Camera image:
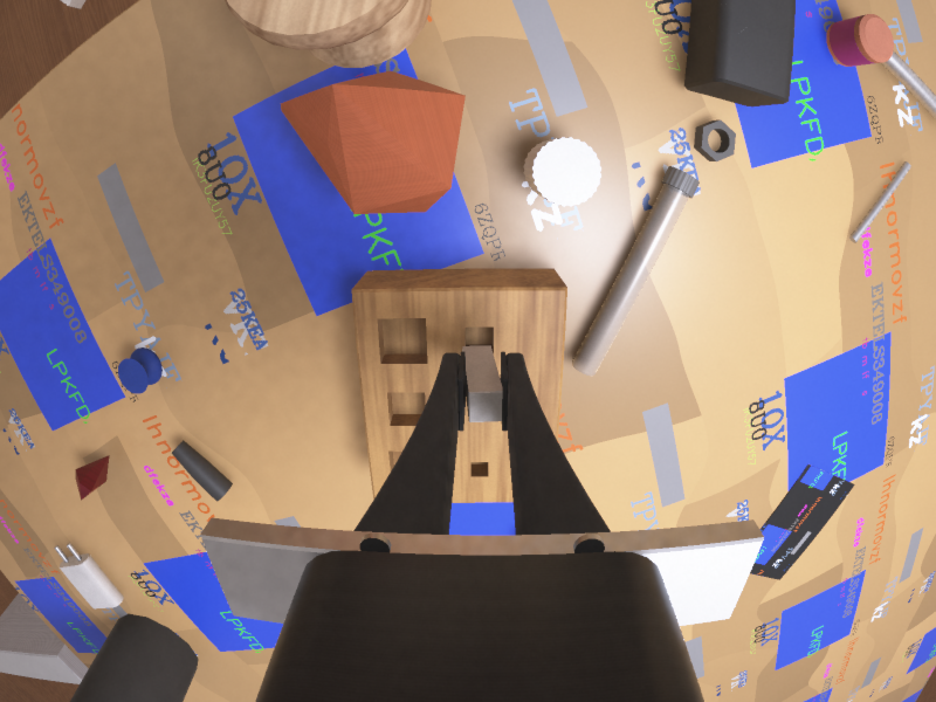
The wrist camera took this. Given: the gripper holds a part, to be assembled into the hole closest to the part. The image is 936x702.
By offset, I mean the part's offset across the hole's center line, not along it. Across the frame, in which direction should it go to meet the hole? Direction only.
right
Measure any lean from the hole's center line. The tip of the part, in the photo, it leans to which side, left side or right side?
left
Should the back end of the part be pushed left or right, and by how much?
Left, 3°
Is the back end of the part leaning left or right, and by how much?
Right, 3°
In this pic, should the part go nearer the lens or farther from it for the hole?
Nearer
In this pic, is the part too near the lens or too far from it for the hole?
Too far
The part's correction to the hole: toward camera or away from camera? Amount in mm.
Toward camera, 2.7 mm.
